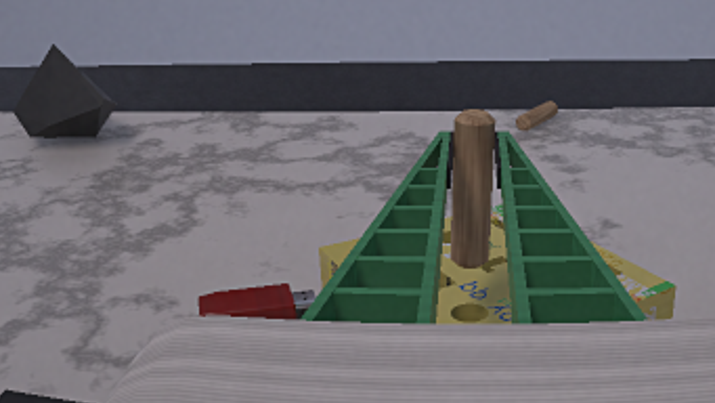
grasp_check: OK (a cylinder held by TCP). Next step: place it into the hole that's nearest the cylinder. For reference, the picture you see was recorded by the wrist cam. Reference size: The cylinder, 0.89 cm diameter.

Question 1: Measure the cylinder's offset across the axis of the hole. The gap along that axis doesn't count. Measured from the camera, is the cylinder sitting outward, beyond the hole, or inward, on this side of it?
Inward

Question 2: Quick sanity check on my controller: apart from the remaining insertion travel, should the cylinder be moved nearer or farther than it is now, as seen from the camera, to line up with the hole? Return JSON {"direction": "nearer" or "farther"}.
{"direction": "farther"}

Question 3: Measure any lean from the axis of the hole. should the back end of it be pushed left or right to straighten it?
left
